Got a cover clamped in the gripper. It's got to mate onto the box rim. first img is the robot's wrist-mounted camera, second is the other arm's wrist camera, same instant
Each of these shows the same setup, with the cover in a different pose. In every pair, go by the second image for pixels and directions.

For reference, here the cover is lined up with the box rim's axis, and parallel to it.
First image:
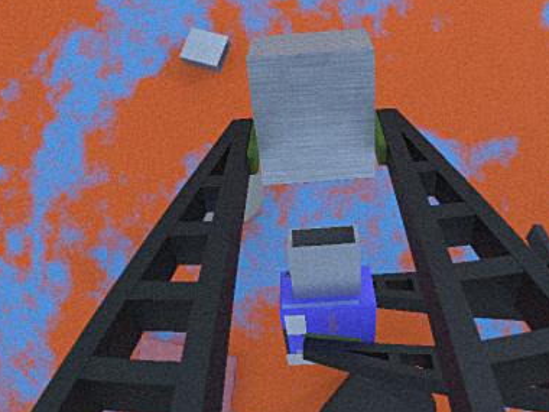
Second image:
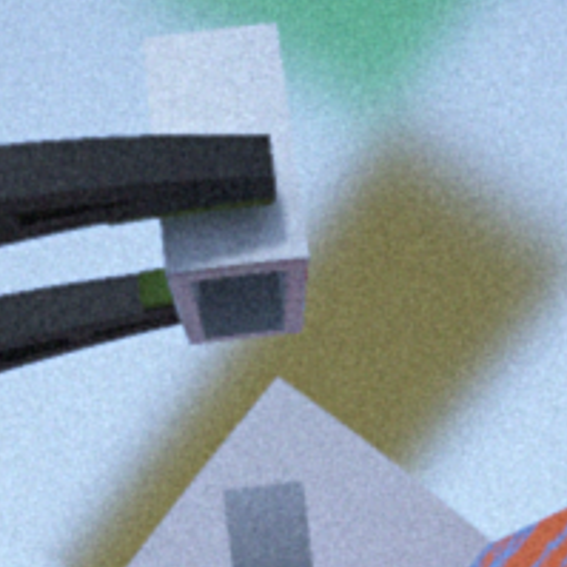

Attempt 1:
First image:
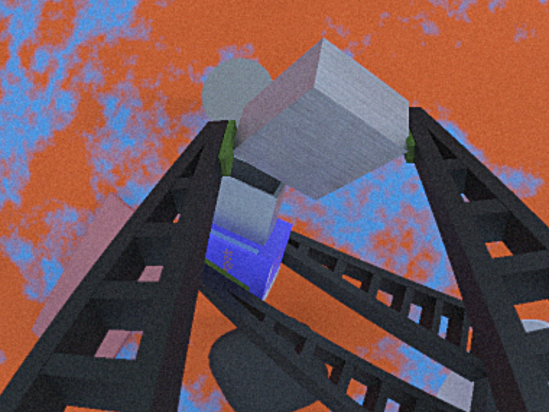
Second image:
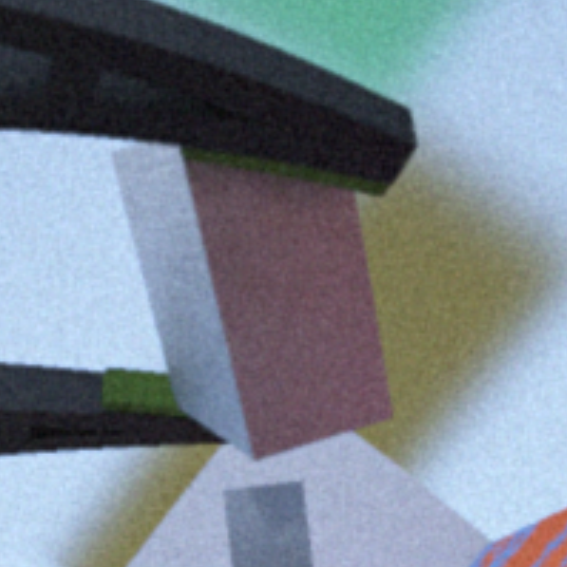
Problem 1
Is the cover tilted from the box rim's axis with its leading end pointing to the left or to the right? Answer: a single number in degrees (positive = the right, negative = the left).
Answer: 5

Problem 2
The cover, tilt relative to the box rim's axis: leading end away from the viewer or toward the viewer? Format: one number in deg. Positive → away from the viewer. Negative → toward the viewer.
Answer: 30

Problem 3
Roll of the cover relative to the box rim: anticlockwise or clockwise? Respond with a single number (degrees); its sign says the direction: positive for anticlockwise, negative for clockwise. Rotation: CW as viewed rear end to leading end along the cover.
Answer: 17

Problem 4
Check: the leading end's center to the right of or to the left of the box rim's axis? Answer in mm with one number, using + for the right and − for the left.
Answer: 2.1

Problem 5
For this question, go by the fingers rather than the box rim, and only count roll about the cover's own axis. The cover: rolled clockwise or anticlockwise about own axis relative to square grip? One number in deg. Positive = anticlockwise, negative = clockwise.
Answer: -14
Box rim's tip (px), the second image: [264, 497]

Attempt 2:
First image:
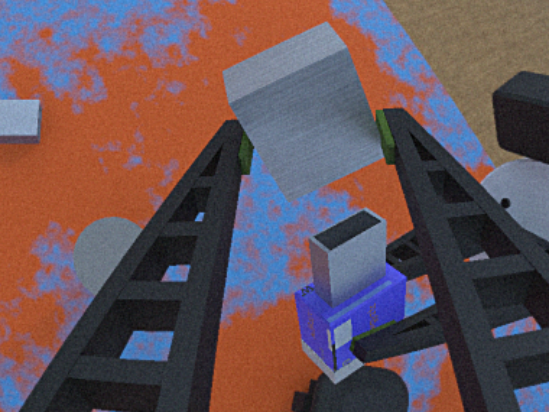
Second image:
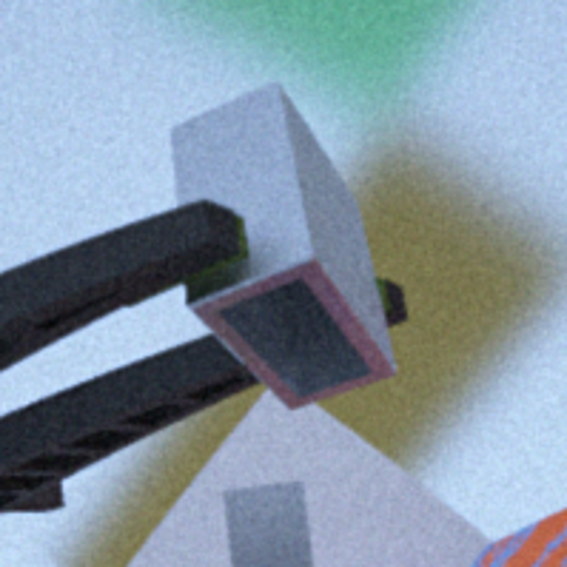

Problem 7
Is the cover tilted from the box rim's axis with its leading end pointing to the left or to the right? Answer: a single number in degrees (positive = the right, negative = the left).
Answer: 1

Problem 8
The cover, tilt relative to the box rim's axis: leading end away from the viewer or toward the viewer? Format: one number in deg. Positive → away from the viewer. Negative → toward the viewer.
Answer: -20

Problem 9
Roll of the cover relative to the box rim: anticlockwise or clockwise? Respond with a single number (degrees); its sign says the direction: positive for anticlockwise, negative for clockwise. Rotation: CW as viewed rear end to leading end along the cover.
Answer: -23

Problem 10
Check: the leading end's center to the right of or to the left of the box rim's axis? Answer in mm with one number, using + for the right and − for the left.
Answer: 5.6

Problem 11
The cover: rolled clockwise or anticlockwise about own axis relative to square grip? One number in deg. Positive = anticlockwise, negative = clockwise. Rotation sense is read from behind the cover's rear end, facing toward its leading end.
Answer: 13
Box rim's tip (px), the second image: [264, 497]
